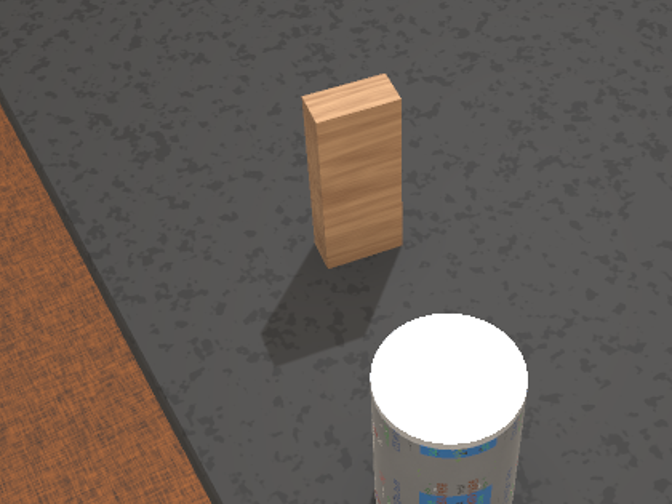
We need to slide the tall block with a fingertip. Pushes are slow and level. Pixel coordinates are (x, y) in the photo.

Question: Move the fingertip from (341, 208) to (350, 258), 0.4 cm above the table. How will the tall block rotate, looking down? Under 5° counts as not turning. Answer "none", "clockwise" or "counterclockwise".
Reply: counterclockwise
